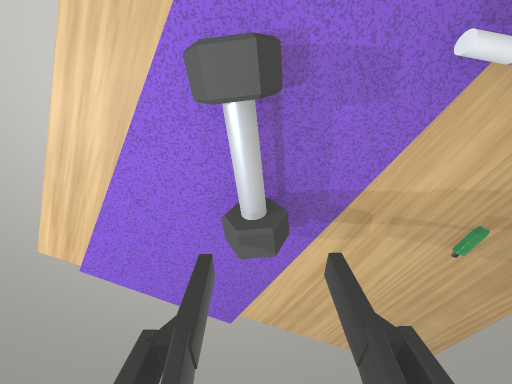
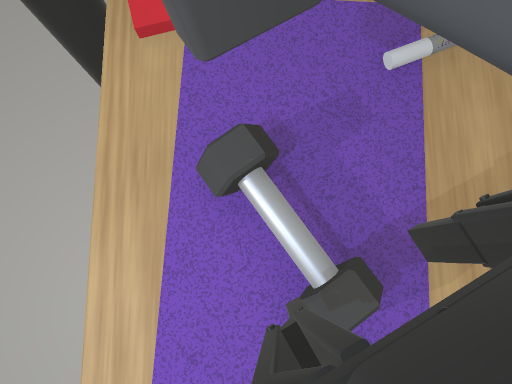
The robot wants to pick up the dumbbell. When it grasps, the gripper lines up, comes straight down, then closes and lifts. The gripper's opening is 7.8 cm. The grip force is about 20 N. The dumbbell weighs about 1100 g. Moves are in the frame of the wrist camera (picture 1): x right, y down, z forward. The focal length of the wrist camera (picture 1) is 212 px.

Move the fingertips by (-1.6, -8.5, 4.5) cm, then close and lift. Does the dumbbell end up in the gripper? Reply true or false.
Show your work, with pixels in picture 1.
Open fingertips: (205, 154) and (292, 153)
Their height above the table: 1.0 cm
Way in: clear.
The fingers overlap it by 3.0 cm from their tips.
Width at the pads: 2.5 cm
Once gripped, the pads press on it about 5° from head-on.
Weight: about 1100 g
Center of mass: (247, 163), 0.2 cm horizontally from the middle of where it's gripped
The pads can hold that.
Answer: true

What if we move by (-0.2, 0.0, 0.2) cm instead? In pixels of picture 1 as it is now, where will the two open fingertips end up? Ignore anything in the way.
(212, 265) and (323, 263)

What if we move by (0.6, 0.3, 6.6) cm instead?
(233, 245) and (310, 244)

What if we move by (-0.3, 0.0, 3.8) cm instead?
(218, 250) and (307, 249)

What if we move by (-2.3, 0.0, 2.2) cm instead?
(190, 256) and (288, 255)

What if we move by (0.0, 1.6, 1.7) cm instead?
(218, 278) and (319, 277)

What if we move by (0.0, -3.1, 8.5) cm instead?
(229, 210) and (300, 210)

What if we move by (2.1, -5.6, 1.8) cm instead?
(245, 185) and (345, 184)

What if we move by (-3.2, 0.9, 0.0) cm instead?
(167, 278) and (280, 276)
